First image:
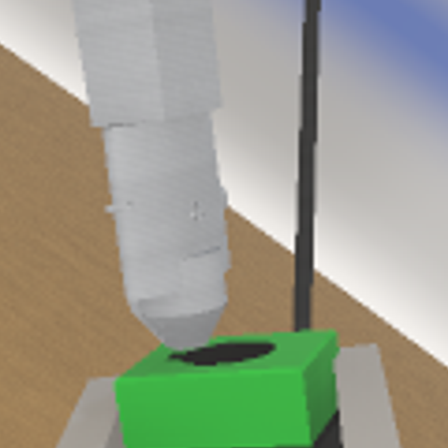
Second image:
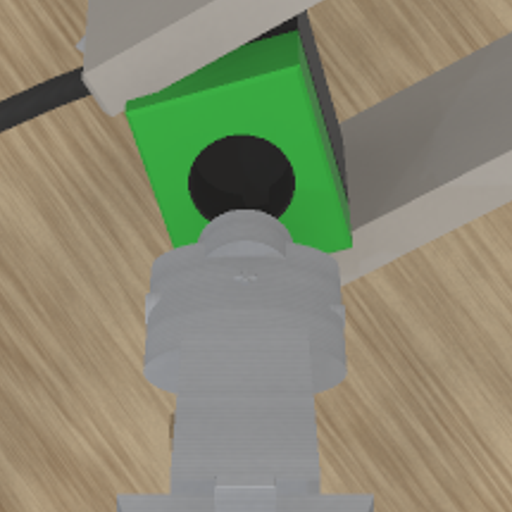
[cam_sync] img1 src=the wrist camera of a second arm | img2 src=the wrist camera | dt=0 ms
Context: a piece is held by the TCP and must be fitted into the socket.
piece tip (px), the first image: (189, 345)
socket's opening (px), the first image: (228, 352)
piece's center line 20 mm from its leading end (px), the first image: (163, 156)
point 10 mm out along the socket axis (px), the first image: (215, 257)
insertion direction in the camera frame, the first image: [0.12, 0.95, 0.29]
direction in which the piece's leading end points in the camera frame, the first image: [0.12, 0.95, 0.29]
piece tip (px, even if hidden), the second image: (245, 231)
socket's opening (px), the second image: (241, 183)
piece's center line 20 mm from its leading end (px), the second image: (245, 346)
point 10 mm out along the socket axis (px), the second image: (241, 237)
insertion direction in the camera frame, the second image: [0.00, -0.63, 0.77]
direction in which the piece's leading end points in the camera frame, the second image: [0.00, -0.63, 0.77]
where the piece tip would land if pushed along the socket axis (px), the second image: (245, 226)
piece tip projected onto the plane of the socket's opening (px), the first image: (190, 353)

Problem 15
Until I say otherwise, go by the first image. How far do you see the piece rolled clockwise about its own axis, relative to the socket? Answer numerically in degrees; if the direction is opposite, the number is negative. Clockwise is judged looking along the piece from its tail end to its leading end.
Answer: 16

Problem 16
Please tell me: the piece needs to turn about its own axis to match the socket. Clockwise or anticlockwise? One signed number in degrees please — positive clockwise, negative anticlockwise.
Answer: -16

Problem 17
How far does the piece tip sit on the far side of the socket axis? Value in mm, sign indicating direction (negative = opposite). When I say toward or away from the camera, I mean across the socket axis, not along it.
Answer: 2.3

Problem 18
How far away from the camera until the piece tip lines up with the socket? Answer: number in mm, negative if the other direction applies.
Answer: -2.3
